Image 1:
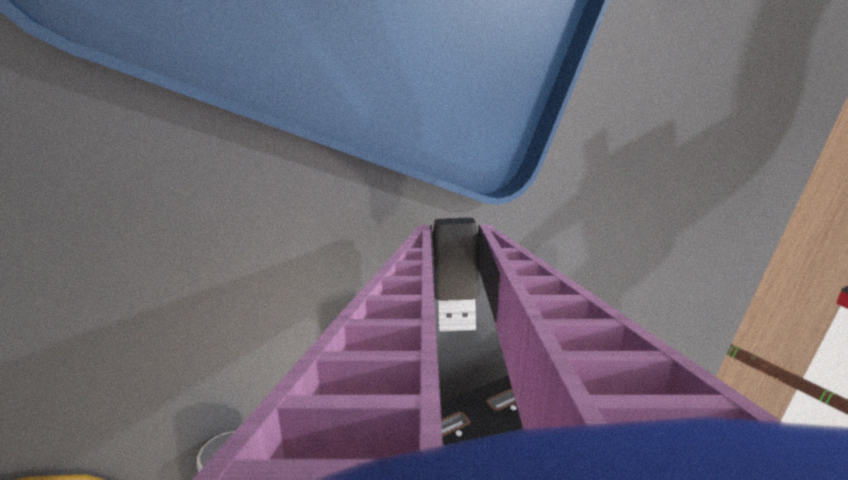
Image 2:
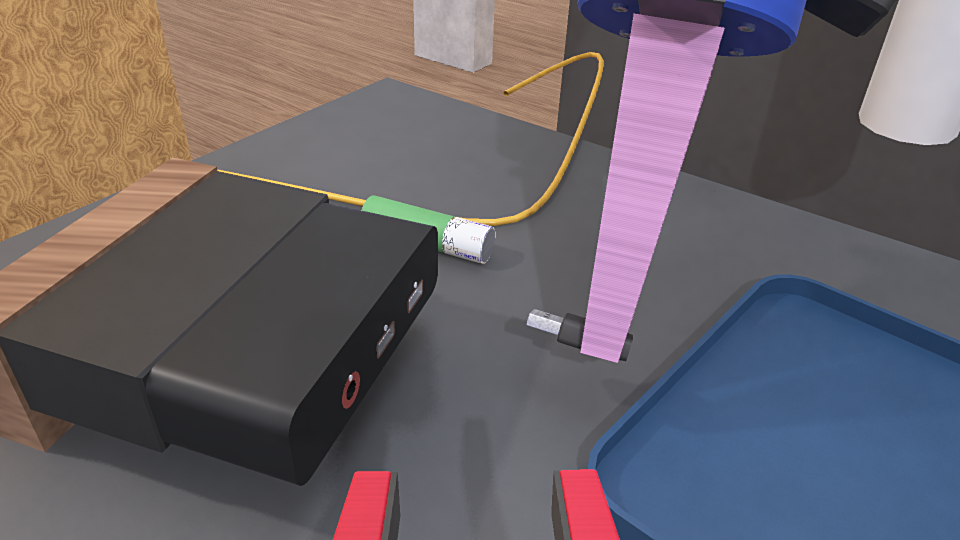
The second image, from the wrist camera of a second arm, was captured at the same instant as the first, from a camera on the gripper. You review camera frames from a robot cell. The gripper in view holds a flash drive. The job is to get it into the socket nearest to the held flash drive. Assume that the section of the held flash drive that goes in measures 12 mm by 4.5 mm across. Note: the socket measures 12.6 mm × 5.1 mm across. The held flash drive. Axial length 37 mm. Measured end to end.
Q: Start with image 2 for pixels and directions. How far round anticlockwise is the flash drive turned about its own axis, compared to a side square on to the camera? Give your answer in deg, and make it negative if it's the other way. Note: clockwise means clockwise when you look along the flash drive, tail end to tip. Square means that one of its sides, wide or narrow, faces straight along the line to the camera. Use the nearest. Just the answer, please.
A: 10

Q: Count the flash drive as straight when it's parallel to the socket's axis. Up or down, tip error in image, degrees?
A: Up 4°

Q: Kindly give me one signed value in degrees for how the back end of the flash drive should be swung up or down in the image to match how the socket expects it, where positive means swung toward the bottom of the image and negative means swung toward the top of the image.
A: -4°

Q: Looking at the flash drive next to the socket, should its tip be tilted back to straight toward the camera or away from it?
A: Its tip should be tilted back away from the camera.

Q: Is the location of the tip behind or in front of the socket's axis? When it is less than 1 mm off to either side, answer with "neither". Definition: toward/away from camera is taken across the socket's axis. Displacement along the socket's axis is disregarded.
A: neither

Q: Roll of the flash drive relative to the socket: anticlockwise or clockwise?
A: clockwise

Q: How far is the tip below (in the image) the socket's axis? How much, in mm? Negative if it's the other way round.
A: -2.6

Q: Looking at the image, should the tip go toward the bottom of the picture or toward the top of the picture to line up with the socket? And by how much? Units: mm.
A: down, 2.6 mm

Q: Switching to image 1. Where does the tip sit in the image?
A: (456, 327)

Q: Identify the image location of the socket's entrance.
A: (450, 423)

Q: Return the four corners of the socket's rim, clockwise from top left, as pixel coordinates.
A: (433, 425), (460, 413), (468, 422), (440, 435)

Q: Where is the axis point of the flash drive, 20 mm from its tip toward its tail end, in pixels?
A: (455, 271)

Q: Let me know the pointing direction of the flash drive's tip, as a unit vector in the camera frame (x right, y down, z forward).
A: [0.04, 0.96, 0.28]

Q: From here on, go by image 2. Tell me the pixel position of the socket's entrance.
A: (415, 296)

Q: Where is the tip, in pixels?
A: (530, 316)

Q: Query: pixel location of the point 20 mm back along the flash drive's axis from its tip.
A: (583, 333)

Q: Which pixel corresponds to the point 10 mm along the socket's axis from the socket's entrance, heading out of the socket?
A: (440, 302)

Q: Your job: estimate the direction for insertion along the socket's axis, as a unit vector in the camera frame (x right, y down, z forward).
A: [-0.94, -0.22, 0.25]

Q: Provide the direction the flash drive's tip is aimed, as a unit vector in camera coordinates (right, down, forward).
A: [-0.94, -0.29, 0.18]

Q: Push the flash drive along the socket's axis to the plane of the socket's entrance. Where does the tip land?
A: (416, 289)

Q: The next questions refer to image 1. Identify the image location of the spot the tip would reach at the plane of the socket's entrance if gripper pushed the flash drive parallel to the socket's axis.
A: (451, 429)
